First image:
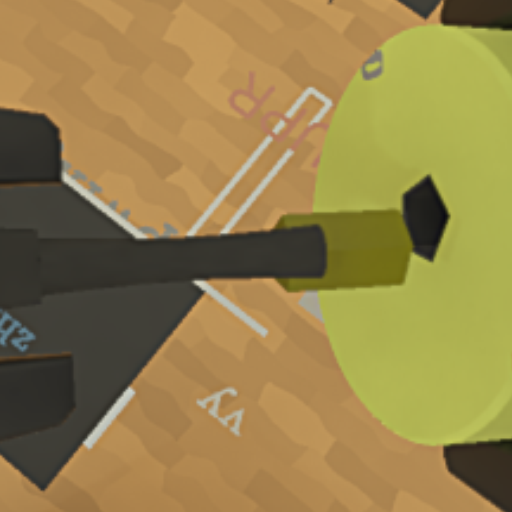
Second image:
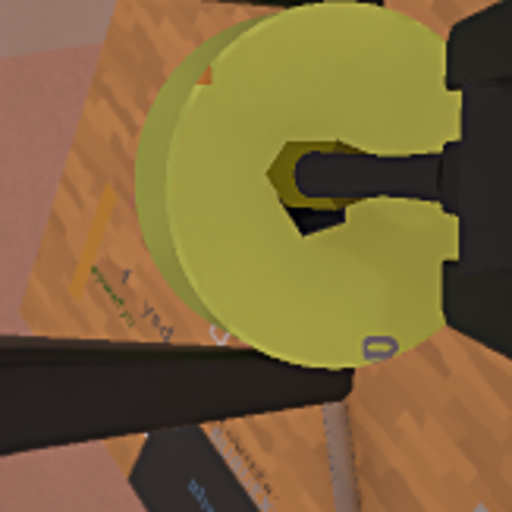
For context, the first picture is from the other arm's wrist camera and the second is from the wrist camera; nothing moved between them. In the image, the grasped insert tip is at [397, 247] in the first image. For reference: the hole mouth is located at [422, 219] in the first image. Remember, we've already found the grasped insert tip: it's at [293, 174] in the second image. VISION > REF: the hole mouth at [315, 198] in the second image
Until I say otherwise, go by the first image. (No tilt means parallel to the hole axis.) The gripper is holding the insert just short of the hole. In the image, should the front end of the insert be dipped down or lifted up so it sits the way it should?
down
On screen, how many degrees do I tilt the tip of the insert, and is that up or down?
2°, down
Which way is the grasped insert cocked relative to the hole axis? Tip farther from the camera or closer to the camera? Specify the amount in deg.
Closer, 8°
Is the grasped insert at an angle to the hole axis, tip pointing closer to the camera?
Yes
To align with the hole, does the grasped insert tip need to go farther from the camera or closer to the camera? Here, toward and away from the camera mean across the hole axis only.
Farther
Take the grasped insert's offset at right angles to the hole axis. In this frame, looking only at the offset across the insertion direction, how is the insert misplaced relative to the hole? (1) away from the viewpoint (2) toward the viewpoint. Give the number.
2
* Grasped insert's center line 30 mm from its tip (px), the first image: [100, 263]
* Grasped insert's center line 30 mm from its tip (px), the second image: [443, 177]
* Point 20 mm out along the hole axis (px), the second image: [383, 209]
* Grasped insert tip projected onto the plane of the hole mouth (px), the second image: [273, 171]
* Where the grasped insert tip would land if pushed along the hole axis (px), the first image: [454, 246]
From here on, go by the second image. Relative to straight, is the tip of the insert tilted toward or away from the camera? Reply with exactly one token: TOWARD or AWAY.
TOWARD
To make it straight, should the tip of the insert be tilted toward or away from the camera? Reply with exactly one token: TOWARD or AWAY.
AWAY
